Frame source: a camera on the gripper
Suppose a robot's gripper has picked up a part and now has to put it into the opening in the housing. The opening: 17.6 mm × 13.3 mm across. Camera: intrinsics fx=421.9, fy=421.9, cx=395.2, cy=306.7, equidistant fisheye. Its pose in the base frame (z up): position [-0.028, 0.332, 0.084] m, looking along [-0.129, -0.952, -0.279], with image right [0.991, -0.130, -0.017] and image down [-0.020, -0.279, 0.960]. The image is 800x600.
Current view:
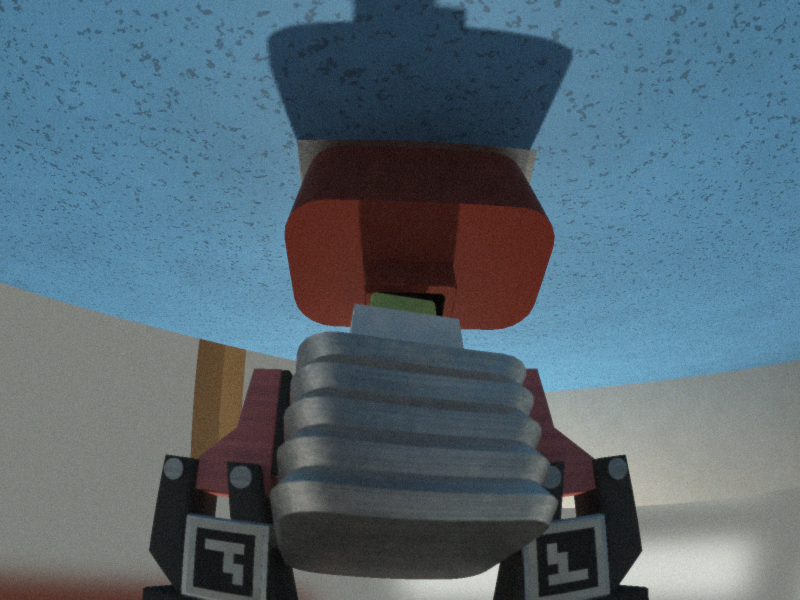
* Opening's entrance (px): (409, 312)
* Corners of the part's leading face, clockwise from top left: (373, 292), (433, 301), (422, 332), (366, 324)
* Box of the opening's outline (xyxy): [376, 292, 444, 329]
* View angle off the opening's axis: 44°
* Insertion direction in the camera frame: [0.00, -0.69, 0.72]
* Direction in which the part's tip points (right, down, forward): [0.00, -0.66, 0.75]
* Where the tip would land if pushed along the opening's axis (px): (399, 306)
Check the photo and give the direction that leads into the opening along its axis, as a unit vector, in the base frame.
[-0.08, -0.50, -0.86]
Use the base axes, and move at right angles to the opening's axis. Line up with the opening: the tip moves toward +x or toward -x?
+x
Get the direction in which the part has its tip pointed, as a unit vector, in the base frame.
[-0.09, -0.53, -0.84]
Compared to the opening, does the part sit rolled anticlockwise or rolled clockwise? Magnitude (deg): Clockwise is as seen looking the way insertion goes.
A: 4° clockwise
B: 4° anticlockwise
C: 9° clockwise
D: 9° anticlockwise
C
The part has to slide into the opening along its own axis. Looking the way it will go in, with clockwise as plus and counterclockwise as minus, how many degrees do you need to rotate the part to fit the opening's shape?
-9°
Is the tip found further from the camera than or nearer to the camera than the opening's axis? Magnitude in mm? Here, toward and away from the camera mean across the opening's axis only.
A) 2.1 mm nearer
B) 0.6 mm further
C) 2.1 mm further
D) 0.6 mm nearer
A
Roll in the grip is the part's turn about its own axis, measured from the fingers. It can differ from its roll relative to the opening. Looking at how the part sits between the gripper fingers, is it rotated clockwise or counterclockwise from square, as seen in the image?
Clockwise
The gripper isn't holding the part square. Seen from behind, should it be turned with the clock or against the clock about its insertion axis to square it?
It should be turned against the clock.
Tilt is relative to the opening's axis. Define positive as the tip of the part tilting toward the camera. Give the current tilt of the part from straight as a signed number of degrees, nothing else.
-2
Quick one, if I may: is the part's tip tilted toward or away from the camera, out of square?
Away
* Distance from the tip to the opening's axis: 3.4 mm
